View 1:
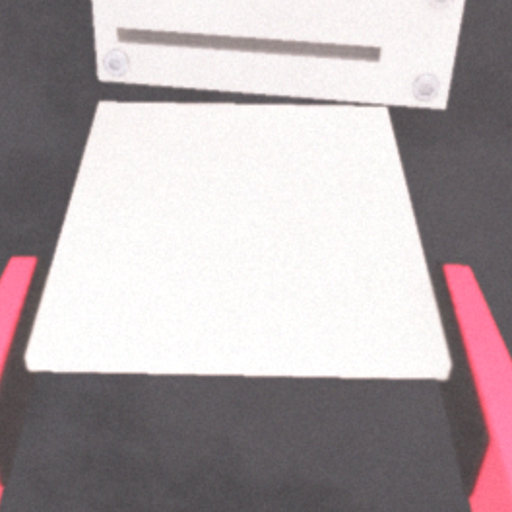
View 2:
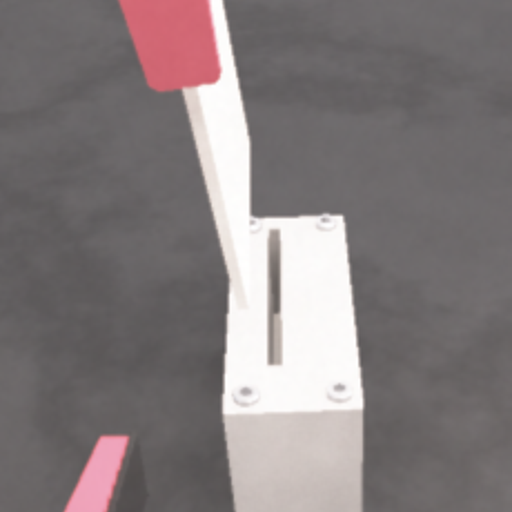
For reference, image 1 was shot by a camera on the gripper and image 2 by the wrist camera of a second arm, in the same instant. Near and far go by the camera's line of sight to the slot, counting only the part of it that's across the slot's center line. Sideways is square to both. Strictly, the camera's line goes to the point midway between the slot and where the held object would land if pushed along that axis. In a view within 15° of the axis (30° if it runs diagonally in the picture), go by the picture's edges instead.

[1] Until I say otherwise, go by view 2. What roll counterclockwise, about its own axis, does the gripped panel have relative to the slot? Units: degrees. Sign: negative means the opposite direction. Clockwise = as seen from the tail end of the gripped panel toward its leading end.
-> 0
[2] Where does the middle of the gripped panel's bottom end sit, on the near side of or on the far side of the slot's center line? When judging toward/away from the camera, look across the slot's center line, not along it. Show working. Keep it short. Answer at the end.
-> View 2: leading end at [244, 221], slot at [274, 290]
View 1: leading end at [242, 109], slot at [246, 44]
Let g be the gap along the axis, d the offset away from view 2's camera, and s the offset to the right in view 2
s ≈ -6.7 mm
In view 2 it looks 18.3 mm out along the axis: 0.82 g + 0.57 d + 0.01 s = 18.3
In view 1 it looks 5.3 mm across the axis (right is positive): -0.91 d - 0.42 s = 5.3
Solving: g = 24.3 mm, d = -2.7 mm
=> near side
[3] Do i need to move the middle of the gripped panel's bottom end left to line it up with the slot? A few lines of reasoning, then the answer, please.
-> Leading end at [244, 221], slot at [274, 290]
Gap along the axis ≈ 24.2 mm
Pushed straight in, it lands at [250, 297]
Its miss has a component of 24.1 px left
Scale that way ≈ 3.58 px/mm
Offset = 24.1 / 3.58 = 6.7 mm
=> no
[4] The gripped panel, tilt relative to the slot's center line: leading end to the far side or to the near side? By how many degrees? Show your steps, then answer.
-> If it were straight, the gripped panel would be seen about 60° from end-on
It's seen about 52° from end-on
Its tail end leans 60 - 52 = 8° to the near side, so its leading end points to the far side
=> far side, 8°
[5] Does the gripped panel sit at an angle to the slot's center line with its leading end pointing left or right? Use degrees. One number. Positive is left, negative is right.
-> -6
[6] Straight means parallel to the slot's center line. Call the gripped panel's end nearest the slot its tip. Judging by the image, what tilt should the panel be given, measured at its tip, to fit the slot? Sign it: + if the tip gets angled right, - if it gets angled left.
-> -6°
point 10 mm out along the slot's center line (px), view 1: [239, 58]
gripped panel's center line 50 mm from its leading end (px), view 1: [239, 246]
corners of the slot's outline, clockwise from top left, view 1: [116, 27], [381, 46], [379, 62], [117, 42]
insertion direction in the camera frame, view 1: [0.17, -0.56, 0.81]
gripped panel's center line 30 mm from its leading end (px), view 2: [222, 119]
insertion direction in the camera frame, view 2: [0.01, 0.71, 0.70]
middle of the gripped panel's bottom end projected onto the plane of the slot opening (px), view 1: [257, 71]
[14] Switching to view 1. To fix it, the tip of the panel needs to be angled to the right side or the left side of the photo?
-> It needs to be angled to the right side.
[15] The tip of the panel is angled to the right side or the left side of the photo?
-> It is angled to the left side.
